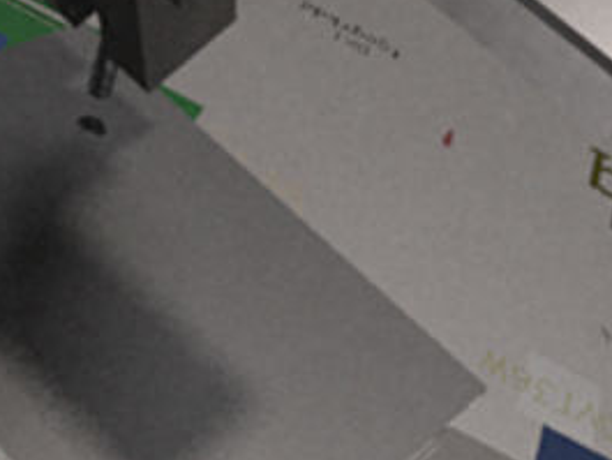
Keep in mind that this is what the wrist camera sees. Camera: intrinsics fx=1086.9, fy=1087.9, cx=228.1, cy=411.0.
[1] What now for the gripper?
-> It's lined up and straight, so guide it straight in.
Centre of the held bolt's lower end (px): (98, 91)
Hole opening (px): (91, 126)
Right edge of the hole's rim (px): (106, 131)
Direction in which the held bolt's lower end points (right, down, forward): [-0.32, 0.56, 0.77]
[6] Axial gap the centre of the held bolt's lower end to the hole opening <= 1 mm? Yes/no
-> No
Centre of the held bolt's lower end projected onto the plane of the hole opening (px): (89, 125)
